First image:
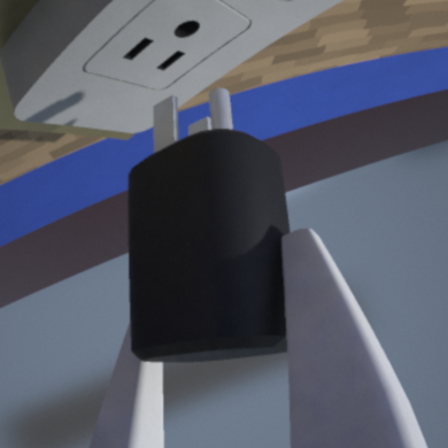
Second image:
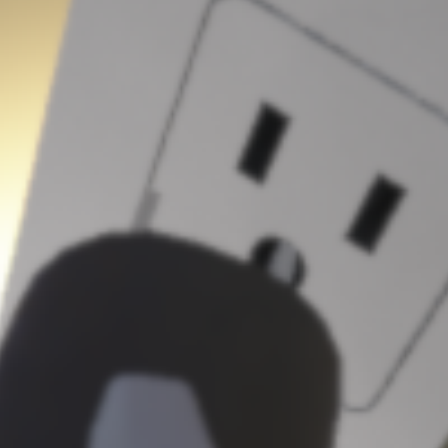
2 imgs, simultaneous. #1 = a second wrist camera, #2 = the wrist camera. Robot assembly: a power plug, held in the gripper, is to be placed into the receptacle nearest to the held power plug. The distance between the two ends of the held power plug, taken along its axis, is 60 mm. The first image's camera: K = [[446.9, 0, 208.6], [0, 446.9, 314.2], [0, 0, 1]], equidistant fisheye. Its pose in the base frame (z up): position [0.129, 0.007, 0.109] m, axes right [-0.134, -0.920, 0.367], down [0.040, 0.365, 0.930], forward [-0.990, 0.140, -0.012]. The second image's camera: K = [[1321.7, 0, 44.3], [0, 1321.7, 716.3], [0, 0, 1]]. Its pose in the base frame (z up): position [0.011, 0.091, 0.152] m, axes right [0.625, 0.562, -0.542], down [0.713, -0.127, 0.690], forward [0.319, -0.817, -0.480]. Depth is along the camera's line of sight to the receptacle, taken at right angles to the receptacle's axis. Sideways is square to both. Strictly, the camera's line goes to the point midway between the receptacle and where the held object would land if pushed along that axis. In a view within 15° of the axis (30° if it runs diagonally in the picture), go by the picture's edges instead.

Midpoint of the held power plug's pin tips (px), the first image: [199, 102]
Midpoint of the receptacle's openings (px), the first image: [169, 43]
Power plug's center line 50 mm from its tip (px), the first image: [212, 308]
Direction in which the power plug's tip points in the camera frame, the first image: [-0.06, -0.98, 0.17]
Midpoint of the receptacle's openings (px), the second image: [298, 221]
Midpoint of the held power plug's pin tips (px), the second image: [188, 292]
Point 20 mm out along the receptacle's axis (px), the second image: [199, 333]
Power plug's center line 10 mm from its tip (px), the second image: [170, 356]
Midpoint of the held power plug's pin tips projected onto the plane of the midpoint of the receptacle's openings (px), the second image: [277, 196]
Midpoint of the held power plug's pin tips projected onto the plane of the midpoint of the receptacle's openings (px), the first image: [173, 48]

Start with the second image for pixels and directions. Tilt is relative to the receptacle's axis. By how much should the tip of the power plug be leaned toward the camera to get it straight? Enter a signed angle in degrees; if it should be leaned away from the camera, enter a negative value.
14°

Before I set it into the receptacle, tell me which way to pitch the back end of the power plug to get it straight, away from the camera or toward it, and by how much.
Away from the camera by 14°

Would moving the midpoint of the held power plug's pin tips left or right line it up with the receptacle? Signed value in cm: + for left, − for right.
-0.3

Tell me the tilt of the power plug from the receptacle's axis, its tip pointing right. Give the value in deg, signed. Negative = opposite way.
-15

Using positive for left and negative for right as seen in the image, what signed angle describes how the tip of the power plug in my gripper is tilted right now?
15°
